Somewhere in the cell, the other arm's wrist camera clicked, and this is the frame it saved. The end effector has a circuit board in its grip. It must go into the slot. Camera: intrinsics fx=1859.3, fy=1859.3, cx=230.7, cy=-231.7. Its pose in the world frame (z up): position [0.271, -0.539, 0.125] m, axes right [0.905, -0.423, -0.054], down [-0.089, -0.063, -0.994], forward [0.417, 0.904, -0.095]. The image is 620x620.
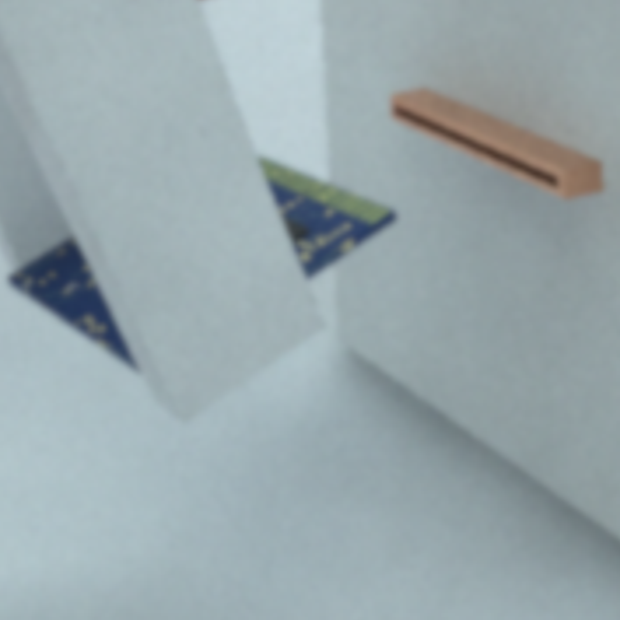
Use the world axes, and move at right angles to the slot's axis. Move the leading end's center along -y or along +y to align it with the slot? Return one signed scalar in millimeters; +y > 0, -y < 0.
0.0
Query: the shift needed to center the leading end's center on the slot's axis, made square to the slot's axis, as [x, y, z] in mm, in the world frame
[0.0, 0.0, 0.0]
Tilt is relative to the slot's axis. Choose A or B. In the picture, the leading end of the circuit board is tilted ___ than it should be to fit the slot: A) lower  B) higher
B
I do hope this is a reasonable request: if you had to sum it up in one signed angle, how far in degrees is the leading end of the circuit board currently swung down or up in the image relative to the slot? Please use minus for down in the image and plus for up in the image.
+19°
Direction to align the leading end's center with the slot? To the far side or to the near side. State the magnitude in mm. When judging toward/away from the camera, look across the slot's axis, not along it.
0.0 mm
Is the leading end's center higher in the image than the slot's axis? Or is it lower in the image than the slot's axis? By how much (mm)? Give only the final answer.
0.0 mm
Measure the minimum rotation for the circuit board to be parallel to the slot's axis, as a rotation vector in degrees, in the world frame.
[0, 18, -5]
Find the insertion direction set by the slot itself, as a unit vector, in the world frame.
[1.00, 0.00, 0.00]
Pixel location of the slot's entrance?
(469, 143)
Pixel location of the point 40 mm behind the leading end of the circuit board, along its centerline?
(84, 320)
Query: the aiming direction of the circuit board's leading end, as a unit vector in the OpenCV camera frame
[0.80, -0.40, 0.45]
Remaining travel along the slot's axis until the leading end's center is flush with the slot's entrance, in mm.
29.0 mm
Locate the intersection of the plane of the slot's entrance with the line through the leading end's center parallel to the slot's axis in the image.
(469, 143)
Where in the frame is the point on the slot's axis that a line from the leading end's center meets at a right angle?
(306, 176)
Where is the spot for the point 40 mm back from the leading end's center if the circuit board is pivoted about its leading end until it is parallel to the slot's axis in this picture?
(54, 228)
